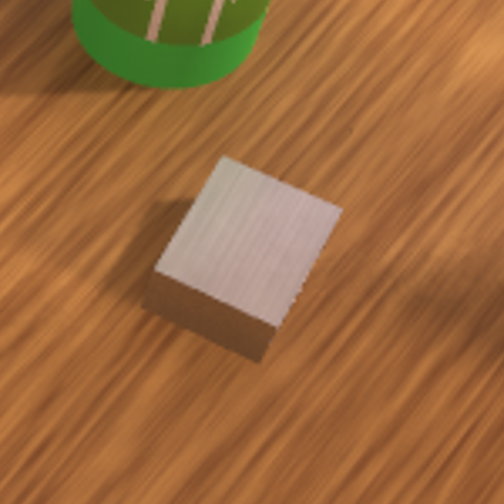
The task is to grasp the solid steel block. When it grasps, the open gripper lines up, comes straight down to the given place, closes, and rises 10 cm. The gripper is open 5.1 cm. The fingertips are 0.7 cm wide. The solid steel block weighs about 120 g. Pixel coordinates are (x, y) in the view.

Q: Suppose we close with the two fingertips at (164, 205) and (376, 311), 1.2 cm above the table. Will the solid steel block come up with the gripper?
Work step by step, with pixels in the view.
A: Way in: clear.
The fingers overlap it by 0.4 cm from their tips.
Width at the pads: 2.8 cm
Once gripped, the pads press on it head-on.
Weight: about 120 g
Center of mass: (240, 259), 0.1 cm horizontally from the middle of where it's gripped
The pads can hold that.
Answer: Yes.
